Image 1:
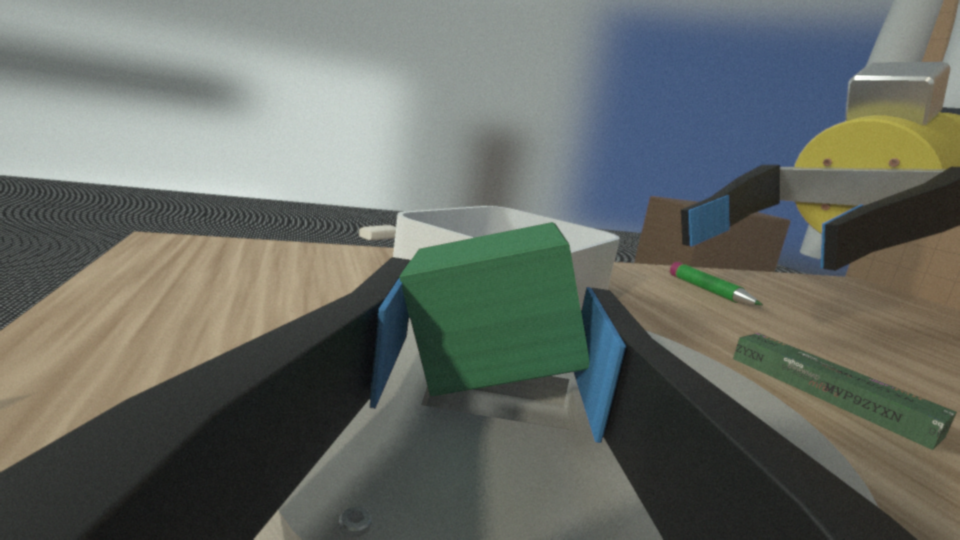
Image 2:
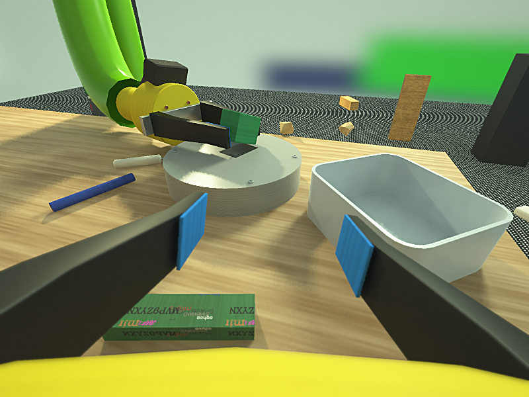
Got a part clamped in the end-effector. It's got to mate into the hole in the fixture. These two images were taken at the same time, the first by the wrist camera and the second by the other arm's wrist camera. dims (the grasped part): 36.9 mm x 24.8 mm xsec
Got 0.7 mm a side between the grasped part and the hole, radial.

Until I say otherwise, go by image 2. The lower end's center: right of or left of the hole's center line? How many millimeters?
1.4 mm left
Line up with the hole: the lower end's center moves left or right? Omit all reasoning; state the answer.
right
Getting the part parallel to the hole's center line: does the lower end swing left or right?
right
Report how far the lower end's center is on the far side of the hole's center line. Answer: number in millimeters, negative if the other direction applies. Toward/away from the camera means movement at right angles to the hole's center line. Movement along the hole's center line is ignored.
1.3
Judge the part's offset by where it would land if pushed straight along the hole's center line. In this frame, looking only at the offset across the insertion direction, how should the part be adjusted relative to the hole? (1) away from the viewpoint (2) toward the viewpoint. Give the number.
2
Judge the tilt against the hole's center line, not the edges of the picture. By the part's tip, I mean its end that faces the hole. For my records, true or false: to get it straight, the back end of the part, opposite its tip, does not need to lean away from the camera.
True
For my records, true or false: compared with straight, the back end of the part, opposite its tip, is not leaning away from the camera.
False
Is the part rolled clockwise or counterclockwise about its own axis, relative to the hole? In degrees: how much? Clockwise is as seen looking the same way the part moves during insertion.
2° counterclockwise
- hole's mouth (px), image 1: (502, 390)
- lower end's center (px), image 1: (508, 360)
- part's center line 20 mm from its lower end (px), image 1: (492, 285)
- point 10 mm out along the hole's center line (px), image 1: (508, 355)
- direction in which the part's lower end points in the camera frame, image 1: [0.21, 0.95, 0.24]
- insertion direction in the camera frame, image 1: [-0.15, 0.96, 0.26]
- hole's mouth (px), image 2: (238, 149)
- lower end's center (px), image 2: (237, 141)
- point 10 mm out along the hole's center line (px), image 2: (238, 141)
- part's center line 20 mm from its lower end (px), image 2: (240, 122)
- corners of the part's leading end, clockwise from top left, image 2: (218, 137), (239, 140), (254, 144), (234, 142)
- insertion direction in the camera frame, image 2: [-0.01, 0.84, 0.54]
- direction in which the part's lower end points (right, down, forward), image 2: [-0.22, 0.94, 0.27]
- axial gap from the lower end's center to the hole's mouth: 9.6 mm
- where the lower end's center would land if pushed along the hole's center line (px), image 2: (237, 149)
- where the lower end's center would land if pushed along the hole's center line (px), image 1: (502, 394)
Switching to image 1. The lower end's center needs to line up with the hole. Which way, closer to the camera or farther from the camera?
farther
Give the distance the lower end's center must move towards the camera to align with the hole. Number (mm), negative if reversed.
-1.9
